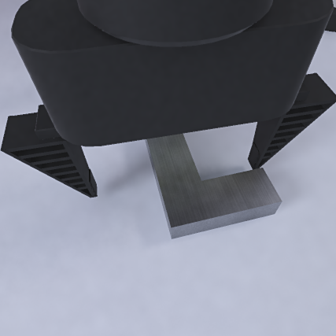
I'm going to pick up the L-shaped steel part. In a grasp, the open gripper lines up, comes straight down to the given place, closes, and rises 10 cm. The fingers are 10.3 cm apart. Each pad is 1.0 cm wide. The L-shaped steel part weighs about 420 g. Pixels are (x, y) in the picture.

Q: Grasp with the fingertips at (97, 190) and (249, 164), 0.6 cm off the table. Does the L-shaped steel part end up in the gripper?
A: Yes
